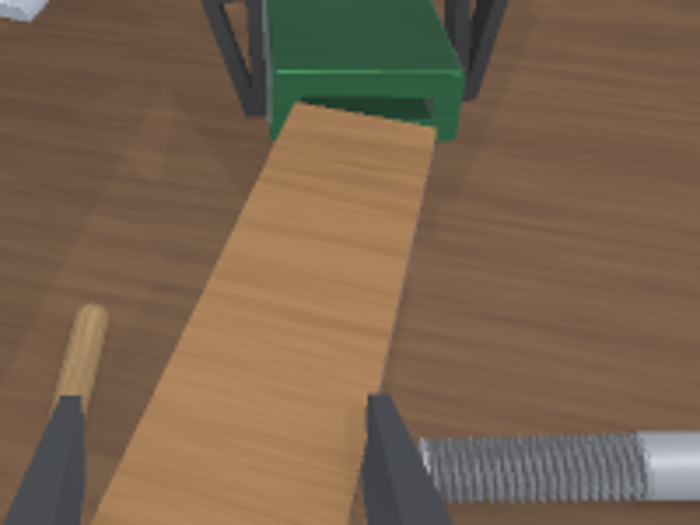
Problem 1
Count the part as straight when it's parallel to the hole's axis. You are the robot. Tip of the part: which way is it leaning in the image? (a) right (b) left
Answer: a

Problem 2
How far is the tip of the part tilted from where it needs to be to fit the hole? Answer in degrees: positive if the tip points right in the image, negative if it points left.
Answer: +18°

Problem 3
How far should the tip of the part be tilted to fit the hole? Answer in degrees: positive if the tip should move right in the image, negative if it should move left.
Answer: -18°

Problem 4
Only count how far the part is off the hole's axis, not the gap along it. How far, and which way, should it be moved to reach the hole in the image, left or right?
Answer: 1 mm right

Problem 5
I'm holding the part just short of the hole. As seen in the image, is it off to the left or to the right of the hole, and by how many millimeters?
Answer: To the left, 1 mm

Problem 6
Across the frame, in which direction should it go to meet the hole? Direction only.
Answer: right

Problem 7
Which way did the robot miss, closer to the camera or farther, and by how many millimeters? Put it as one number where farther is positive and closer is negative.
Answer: -6 mm

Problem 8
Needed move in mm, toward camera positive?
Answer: -6 mm

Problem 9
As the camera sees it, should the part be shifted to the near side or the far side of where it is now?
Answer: the far side

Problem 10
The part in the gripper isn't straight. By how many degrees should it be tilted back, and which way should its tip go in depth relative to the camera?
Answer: 5°, tip toward the camera

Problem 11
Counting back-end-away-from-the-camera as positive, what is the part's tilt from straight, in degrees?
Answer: -5 degrees

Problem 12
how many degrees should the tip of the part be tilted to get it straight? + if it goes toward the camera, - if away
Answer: +5°
